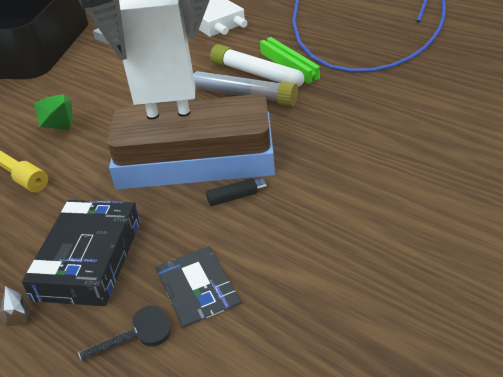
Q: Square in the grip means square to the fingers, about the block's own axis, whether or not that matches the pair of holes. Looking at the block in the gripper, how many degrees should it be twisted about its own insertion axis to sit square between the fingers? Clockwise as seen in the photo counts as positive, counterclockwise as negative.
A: -24.7°
